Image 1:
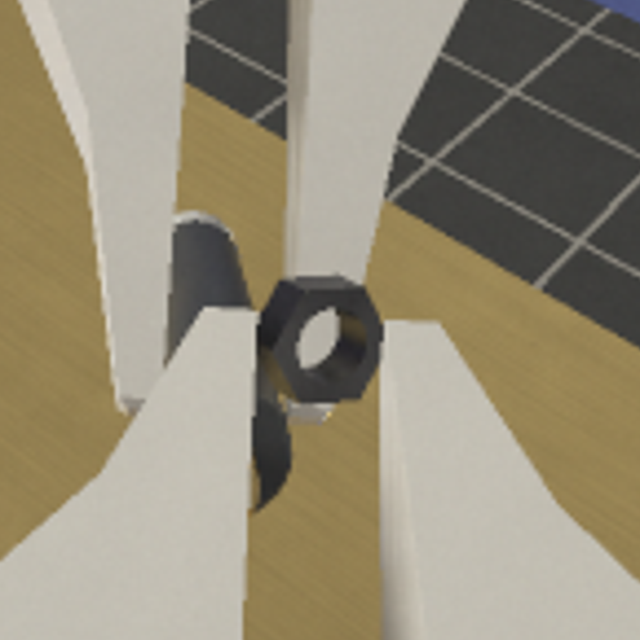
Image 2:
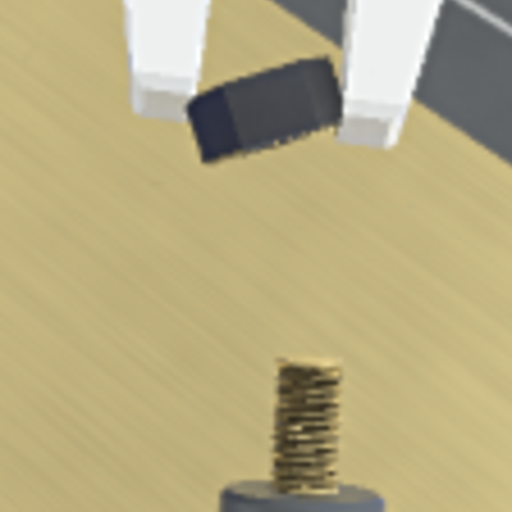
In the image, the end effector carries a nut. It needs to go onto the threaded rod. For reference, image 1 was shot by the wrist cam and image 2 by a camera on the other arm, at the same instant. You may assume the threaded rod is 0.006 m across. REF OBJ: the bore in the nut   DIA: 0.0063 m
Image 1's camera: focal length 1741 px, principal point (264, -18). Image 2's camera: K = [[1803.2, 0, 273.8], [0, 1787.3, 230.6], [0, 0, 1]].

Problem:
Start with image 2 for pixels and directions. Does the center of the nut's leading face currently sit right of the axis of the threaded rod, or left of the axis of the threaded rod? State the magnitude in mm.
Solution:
3 mm left
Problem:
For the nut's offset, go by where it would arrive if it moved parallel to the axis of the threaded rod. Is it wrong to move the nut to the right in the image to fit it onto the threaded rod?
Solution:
No
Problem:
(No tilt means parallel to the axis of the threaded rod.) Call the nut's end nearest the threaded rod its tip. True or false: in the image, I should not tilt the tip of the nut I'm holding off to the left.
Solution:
False
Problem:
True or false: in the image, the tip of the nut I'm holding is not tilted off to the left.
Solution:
True
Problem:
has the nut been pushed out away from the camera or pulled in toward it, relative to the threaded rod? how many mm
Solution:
pulled in toward the camera, 20 mm
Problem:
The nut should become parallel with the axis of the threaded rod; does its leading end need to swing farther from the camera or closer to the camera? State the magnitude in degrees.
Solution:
1.2 degrees closer
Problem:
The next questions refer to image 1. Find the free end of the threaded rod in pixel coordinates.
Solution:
(230, 492)
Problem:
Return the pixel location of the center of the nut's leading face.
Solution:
(305, 331)
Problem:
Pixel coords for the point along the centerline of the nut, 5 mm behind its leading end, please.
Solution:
(332, 345)
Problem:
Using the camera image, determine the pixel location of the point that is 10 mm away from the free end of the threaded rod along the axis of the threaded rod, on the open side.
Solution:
(235, 529)
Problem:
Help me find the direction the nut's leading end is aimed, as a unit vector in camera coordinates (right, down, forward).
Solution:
[-0.42, -0.06, 0.91]
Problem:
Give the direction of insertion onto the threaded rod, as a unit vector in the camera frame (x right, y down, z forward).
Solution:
[-0.07, -0.04, 1.00]
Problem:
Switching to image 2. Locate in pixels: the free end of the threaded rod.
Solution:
(310, 358)
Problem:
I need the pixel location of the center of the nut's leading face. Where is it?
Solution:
(277, 145)
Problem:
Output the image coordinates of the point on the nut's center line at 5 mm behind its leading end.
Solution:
(256, 79)
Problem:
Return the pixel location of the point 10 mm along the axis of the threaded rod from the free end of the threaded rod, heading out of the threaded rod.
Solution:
(316, 239)
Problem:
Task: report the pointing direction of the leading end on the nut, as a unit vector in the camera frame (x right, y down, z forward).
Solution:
[0.30, 0.95, 0.02]
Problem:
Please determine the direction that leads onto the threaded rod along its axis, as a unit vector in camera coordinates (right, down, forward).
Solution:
[-0.05, 1.00, 0.00]
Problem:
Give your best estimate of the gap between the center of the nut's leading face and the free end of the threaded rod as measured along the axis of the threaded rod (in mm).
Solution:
17
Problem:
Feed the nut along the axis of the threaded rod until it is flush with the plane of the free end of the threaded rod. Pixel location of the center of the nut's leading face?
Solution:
(265, 375)
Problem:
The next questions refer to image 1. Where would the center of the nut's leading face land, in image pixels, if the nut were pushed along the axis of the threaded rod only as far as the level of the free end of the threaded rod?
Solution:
(288, 288)
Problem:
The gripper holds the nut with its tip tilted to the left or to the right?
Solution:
The tip is tilted to the left.
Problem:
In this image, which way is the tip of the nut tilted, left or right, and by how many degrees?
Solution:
Left, 19.6 degrees
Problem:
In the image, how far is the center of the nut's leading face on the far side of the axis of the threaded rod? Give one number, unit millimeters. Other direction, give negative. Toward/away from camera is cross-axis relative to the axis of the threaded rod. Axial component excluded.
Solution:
-18
